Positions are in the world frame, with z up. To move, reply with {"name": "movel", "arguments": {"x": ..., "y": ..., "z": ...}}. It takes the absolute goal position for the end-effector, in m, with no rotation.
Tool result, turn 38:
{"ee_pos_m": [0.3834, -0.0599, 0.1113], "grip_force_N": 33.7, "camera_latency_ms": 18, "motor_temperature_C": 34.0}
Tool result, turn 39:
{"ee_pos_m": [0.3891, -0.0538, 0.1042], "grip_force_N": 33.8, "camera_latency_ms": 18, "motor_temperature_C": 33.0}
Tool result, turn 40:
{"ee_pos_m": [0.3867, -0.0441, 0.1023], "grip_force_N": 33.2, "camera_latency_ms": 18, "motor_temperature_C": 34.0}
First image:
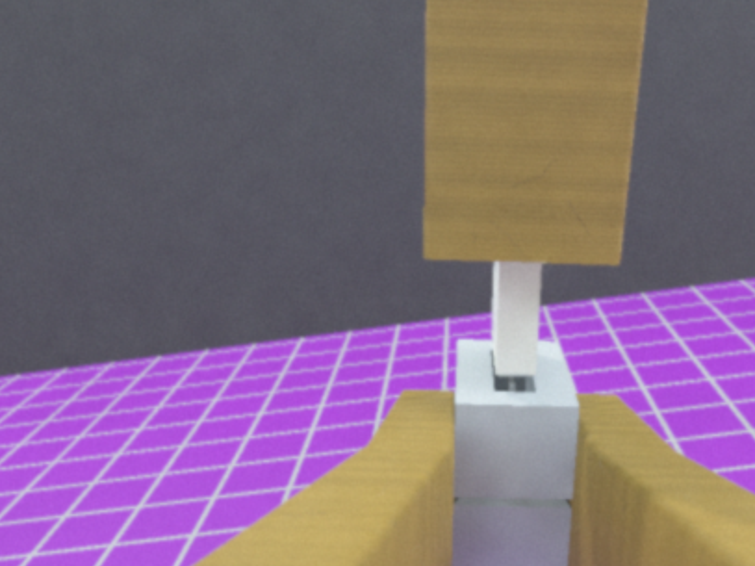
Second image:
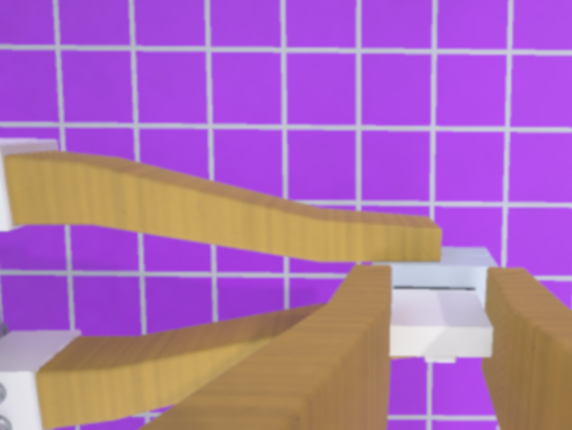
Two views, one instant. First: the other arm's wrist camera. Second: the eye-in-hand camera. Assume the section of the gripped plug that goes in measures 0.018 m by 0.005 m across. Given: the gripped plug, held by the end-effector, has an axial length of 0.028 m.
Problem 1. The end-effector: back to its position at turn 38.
{"name": "movel", "arguments": {"x": 0.3834, "y": -0.0599, "z": 0.1113}}

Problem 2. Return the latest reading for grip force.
33.2 N

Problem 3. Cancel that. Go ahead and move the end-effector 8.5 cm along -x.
{"name": "movel", "arguments": {"x": 0.3017, "y": -0.0441, "z": 0.1023}}
